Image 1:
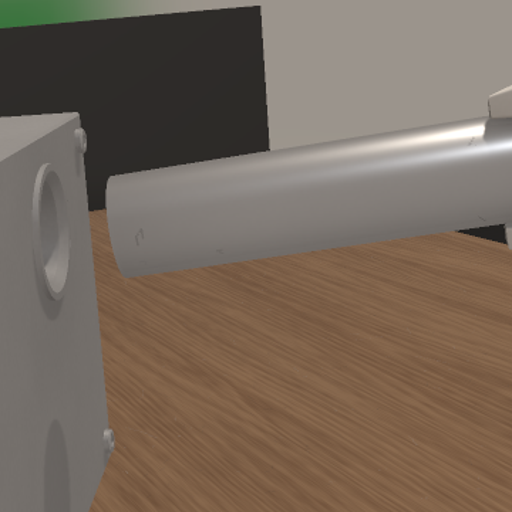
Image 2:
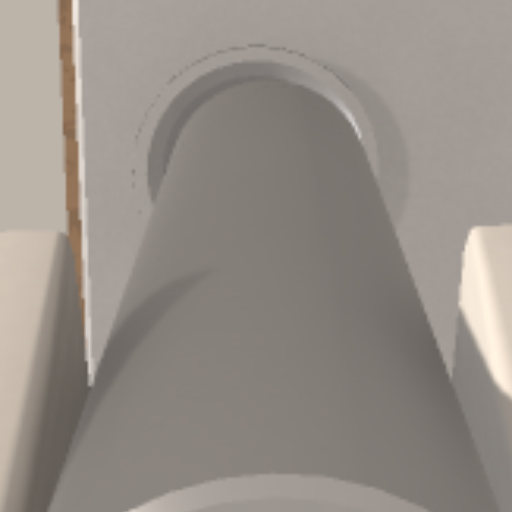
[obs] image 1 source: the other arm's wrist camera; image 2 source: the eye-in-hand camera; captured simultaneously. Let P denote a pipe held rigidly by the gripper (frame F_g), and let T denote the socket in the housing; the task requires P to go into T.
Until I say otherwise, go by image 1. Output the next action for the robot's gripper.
Tilt the pipe's rear end 5° toward the bottom of the picture, pivoting on its tip. Move the pipe 1 mm toward the viewer. Then guide it straight in.
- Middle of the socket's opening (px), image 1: (55, 231)
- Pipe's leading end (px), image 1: (119, 226)
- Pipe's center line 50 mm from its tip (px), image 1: (400, 184)
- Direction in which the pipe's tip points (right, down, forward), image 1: [-0.97, 0.15, 0.16]
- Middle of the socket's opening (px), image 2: (257, 170)
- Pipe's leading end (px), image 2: (269, 179)
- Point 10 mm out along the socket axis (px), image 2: (267, 188)
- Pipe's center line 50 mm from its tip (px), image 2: (271, 323)
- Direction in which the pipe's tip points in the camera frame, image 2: [-0.05, -0.22, 0.97]
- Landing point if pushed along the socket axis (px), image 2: (257, 159)
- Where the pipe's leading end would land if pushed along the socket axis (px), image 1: (56, 230)
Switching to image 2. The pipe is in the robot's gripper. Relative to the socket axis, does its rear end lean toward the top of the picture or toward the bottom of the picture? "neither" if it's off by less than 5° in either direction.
neither
